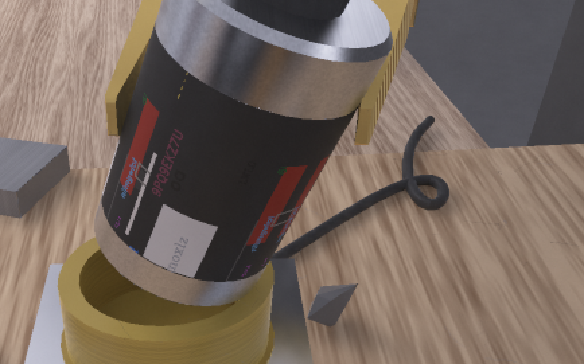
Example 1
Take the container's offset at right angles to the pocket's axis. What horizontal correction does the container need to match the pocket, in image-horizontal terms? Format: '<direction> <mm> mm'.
left 4.0 mm

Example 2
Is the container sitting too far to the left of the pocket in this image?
No

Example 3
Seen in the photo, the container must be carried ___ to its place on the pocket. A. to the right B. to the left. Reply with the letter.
B

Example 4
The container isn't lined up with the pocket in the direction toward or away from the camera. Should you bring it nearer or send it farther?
Farther

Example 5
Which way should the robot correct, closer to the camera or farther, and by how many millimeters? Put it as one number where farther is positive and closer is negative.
+2.7 mm

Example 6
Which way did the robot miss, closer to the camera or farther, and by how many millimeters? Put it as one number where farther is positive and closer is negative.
-2.7 mm

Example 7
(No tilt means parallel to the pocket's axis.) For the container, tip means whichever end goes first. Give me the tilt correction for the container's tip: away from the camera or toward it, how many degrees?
Toward the camera, 7°

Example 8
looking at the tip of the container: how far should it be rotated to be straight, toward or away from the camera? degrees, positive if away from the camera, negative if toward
-7°

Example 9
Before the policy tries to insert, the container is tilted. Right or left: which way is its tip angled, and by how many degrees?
Left, 20 degrees

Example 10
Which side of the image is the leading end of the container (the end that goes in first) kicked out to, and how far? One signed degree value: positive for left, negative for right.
20°

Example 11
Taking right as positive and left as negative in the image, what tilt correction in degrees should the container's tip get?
20°
